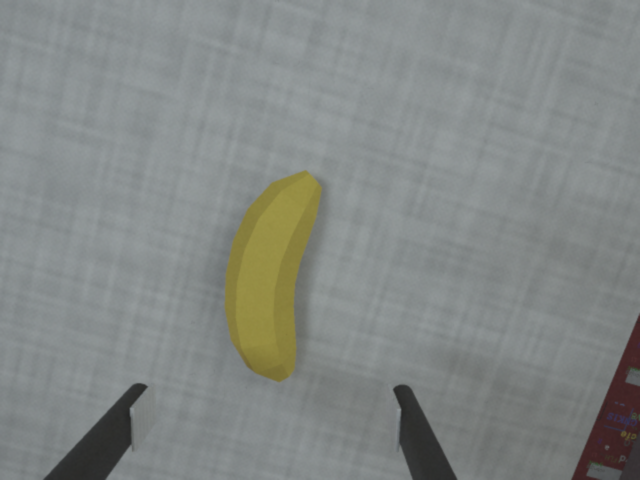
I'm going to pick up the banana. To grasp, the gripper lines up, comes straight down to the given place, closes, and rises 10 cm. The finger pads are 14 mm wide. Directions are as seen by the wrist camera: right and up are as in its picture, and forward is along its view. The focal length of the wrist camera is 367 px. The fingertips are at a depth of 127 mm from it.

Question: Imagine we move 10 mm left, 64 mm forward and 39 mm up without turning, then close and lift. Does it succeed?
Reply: Yes

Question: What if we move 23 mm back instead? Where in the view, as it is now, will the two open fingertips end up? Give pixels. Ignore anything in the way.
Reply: [118, 439] and [400, 439]

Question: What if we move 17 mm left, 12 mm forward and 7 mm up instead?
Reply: [125, 370] and [336, 372]

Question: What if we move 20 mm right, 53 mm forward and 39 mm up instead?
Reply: [246, 272] and [407, 274]

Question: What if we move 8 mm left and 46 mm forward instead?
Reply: [182, 358] and [351, 359]

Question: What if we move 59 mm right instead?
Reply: [327, 402] and [554, 403]

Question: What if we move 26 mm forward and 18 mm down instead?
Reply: [184, 417] and [374, 418]

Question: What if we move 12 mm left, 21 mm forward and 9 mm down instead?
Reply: [150, 402] and [348, 402]
